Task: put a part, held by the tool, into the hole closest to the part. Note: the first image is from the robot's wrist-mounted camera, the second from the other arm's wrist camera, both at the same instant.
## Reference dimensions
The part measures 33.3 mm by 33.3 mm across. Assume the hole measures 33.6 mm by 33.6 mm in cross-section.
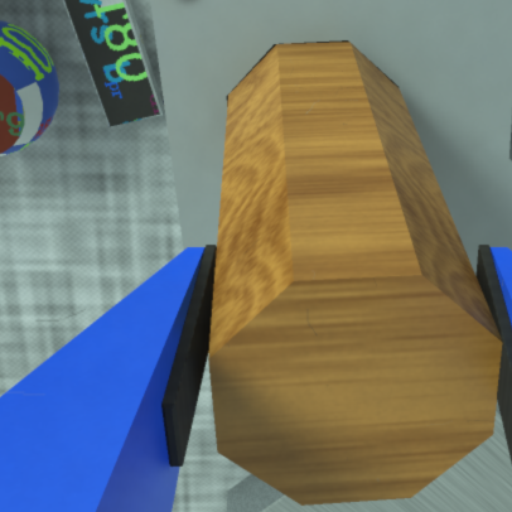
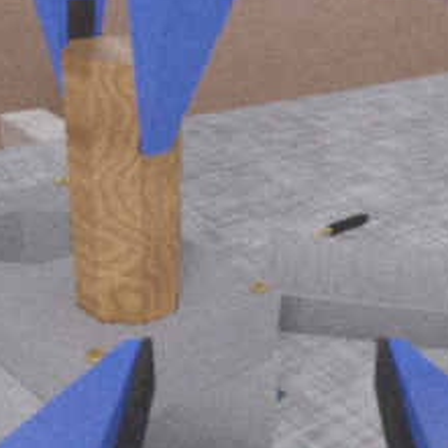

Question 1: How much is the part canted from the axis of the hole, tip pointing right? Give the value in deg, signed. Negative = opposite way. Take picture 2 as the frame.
0
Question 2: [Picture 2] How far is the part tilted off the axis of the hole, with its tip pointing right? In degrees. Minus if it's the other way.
0
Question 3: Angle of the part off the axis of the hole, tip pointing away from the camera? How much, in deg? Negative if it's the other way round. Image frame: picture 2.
0
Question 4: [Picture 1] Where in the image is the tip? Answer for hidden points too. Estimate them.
(315, 125)
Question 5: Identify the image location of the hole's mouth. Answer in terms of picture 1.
(314, 125)
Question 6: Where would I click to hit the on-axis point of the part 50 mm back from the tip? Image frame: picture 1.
(335, 254)
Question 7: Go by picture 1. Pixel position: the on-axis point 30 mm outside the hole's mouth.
(325, 193)
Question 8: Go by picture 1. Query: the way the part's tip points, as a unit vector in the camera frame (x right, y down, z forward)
[-0.09, -0.49, 0.87]
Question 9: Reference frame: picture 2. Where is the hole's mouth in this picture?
(129, 298)
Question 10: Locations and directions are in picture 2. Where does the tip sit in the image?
(129, 298)
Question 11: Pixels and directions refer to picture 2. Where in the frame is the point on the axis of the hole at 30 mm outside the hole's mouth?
(127, 217)
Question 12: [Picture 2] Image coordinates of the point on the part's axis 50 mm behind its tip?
(126, 157)
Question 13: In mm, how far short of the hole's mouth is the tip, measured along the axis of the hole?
0 mm
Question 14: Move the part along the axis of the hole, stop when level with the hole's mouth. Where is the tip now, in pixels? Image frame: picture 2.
(129, 298)
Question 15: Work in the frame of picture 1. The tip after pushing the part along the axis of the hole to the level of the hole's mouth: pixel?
(315, 124)
